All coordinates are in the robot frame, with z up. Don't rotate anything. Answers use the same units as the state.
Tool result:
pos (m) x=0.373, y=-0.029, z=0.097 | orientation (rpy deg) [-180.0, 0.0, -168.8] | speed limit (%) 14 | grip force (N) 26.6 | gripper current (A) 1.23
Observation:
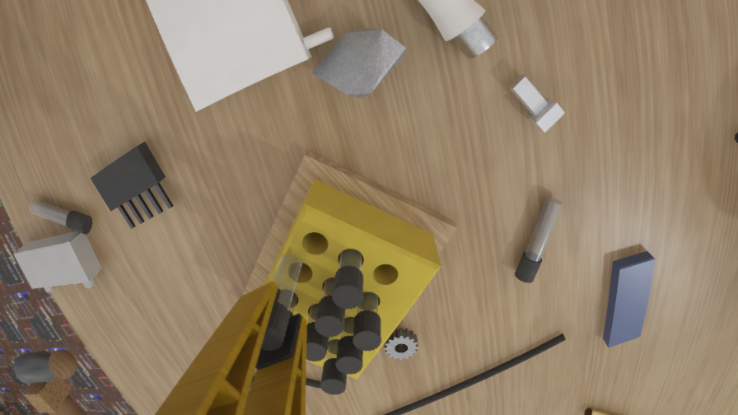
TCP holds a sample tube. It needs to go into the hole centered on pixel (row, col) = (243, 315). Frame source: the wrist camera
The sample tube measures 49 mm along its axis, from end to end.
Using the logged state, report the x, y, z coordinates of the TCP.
x=0.373, y=-0.029, z=0.097
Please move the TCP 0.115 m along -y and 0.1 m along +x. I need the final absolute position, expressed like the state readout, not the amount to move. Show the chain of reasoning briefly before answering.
Now at x=0.373, y=-0.029, z=0.097
Move by x=0.100, y=-0.115, z=0.000
x: 0.373 + 0.100 = 0.473
y: -0.029 - 0.115 = -0.144
z: 0.097 + 0.000 = 0.097
Answer: x=0.473, y=-0.144, z=0.097
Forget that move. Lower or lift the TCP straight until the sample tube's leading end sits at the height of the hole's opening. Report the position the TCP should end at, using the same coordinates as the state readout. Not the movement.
x=0.373, y=-0.029, z=0.093
